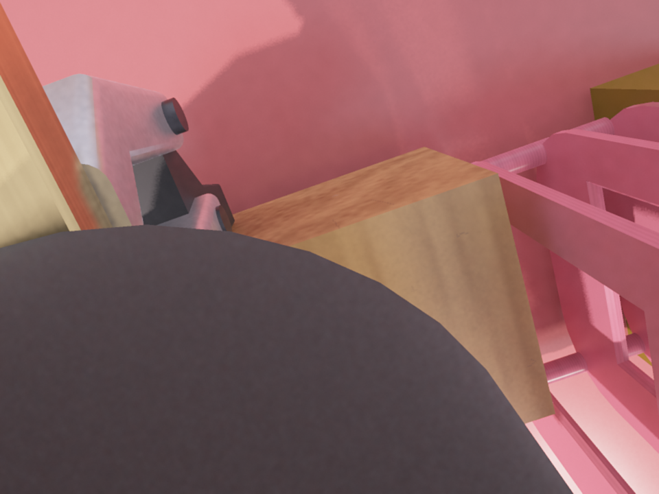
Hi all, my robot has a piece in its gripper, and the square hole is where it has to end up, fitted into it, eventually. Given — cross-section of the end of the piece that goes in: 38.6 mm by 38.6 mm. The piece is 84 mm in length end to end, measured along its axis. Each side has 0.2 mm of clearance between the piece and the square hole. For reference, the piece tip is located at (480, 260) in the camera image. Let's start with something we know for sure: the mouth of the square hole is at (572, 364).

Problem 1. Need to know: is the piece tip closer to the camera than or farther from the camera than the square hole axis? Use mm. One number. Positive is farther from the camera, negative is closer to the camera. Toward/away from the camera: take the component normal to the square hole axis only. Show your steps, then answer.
Tip at (480, 260), square hole at (572, 364)
Gap along the axis ≈ 5.8 mm
Pushed straight in, it lands at (511, 250)
Its miss has a component of 9.5 px farther from the camera
Scale that way ≈ 1.9 px/mm
Offset = 9.5 / 1.9 = 5.0 mm
Answer: 5.0
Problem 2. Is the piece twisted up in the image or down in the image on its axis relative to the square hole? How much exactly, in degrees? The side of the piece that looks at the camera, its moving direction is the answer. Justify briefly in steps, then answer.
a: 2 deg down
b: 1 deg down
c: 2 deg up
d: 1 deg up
Across its tip, its midline runs from (452, 157) to (504, 352)
Matched to the square hole, that would run from (454, 157) to (502, 350)
So it's rolled about 2° up in the image
Answer: c
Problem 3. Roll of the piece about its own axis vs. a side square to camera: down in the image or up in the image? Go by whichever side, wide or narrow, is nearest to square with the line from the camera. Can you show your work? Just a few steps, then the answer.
Across its tip, its midline runs from (452, 157) to (504, 352)
Square to the camera, that would run from (442, 161) to (520, 366)
So it's rolled about 24° down in the image
Answer: Down
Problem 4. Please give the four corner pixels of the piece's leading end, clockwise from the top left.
(424, 146), (498, 173), (555, 413), (470, 311)
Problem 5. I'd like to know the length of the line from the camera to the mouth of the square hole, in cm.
8.9 cm
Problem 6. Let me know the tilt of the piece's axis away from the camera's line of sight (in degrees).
77
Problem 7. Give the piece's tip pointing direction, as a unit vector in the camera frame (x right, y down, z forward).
[0.94, -0.33, -0.03]
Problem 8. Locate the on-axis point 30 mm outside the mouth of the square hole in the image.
(391, 425)
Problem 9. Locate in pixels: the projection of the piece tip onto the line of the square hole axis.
(536, 376)
